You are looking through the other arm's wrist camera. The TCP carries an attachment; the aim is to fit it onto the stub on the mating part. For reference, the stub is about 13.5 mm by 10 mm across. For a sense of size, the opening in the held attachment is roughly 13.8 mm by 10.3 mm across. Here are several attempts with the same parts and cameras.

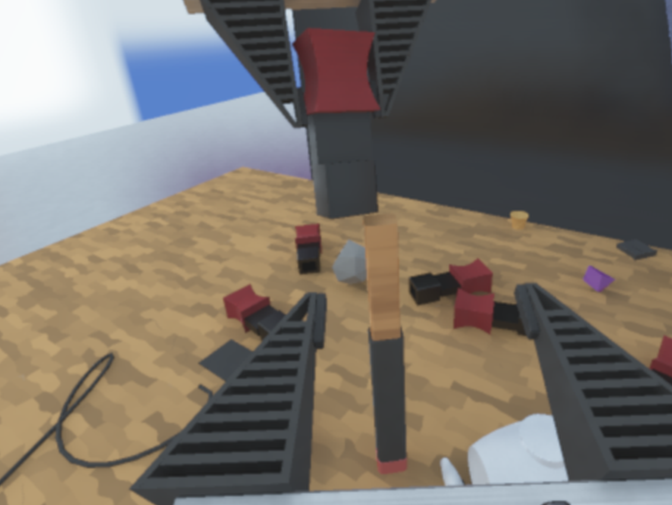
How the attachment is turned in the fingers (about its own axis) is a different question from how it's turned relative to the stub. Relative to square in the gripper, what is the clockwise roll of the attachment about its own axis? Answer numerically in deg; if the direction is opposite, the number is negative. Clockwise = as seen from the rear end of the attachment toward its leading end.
-12

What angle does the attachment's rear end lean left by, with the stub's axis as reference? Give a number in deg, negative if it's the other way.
1

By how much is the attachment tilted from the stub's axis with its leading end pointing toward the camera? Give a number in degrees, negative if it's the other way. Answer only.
18

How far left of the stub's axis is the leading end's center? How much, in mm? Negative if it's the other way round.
13

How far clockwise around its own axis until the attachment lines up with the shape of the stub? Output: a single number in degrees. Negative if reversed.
21

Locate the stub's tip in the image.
[380, 219]

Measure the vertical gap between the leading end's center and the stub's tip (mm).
4 mm

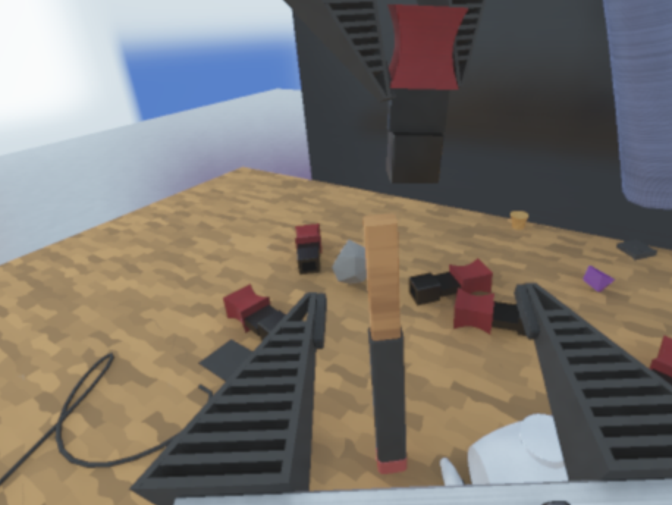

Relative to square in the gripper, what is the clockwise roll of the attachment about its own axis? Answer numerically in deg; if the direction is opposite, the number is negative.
26

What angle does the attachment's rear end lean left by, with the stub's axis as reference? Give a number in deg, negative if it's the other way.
-5

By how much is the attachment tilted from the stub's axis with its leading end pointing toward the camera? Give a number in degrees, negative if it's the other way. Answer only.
0

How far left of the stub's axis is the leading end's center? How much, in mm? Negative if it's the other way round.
-14

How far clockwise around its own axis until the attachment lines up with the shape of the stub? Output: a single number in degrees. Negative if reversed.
-1

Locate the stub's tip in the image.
[380, 219]

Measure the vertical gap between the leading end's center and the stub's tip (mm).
10 mm

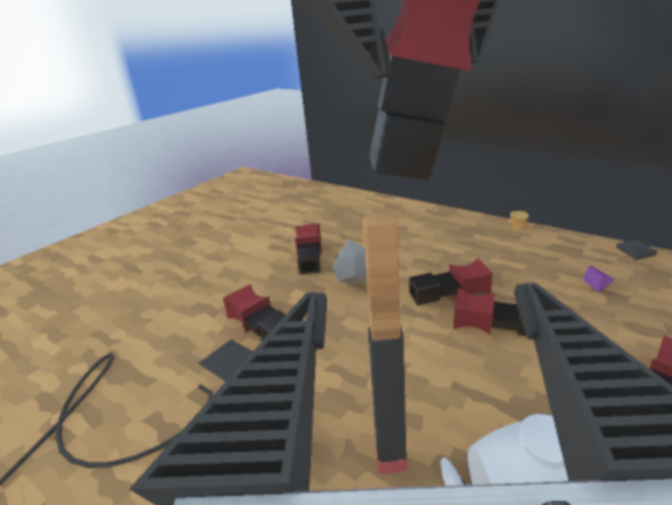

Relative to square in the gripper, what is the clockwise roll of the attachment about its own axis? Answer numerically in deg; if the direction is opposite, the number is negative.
14

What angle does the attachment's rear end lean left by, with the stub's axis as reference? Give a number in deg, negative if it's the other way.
-14

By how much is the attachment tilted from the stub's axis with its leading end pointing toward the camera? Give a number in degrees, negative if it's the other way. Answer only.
-2

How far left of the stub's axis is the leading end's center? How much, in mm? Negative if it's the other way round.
-8

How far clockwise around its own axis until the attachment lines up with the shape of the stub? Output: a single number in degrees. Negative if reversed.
1

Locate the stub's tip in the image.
[380, 219]

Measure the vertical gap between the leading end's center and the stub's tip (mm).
24 mm
